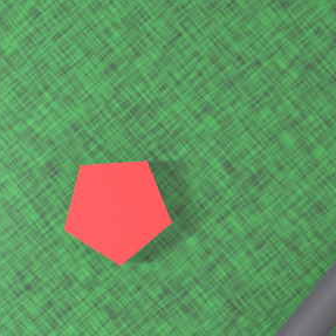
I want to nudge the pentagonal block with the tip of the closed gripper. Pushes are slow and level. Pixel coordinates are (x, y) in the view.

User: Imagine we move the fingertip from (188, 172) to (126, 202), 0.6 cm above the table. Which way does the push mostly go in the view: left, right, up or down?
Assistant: left

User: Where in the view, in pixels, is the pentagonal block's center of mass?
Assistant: (115, 208)

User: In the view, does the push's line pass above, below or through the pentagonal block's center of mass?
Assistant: Through it

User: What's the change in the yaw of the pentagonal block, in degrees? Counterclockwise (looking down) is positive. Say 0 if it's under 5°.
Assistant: 0
